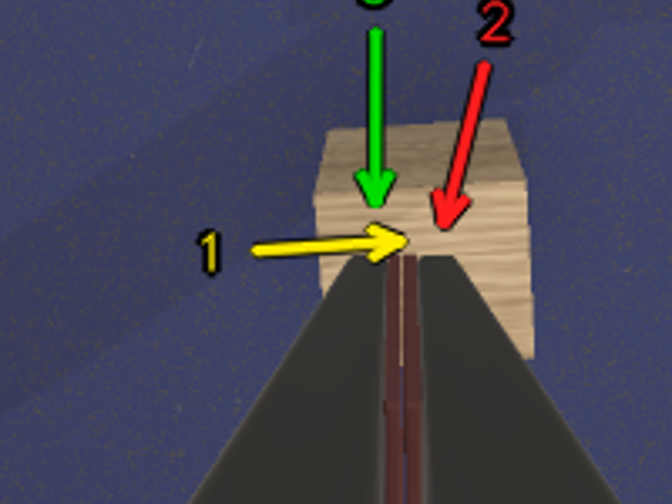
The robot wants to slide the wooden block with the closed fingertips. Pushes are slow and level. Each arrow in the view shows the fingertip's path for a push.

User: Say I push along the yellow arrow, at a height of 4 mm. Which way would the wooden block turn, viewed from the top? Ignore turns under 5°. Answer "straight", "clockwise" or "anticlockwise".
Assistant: anticlockwise
